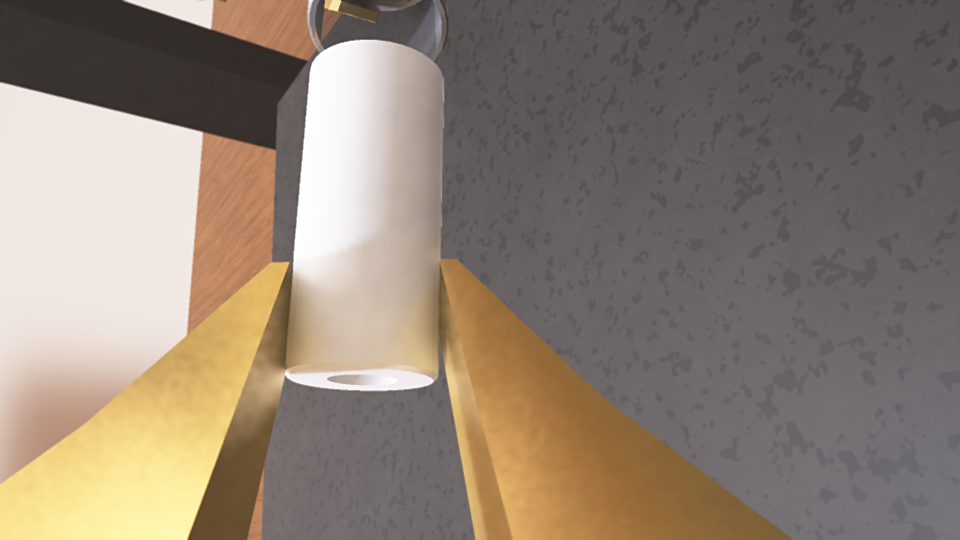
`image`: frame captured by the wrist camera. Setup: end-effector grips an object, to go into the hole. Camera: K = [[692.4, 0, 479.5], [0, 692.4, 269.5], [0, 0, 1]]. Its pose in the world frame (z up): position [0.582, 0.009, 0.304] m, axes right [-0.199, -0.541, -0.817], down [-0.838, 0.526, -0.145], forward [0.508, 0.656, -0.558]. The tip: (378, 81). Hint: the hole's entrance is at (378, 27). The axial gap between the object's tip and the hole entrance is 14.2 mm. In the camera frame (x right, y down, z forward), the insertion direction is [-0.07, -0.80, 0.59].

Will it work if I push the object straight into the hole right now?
No. Swing the object's rear end 18.5° to the near side, pivoting on its tip. Move the object 1 mm to the near side. Then guide it straight in.
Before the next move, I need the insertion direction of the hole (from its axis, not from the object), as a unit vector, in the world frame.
[0.99, 0.00, -0.16]
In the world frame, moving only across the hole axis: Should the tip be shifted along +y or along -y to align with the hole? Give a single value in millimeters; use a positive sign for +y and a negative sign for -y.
-1
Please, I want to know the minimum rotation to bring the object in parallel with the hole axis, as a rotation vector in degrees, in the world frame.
[3, 7, 17]
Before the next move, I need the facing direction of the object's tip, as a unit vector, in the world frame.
[0.95, -0.30, -0.04]
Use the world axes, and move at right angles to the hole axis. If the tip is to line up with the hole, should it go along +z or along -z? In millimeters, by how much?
1 mm +z
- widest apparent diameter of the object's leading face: 133 px
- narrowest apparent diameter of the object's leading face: 74 px
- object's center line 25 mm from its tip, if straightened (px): (375, 182)
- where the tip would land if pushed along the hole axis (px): (379, 33)
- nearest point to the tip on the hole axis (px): (377, 75)
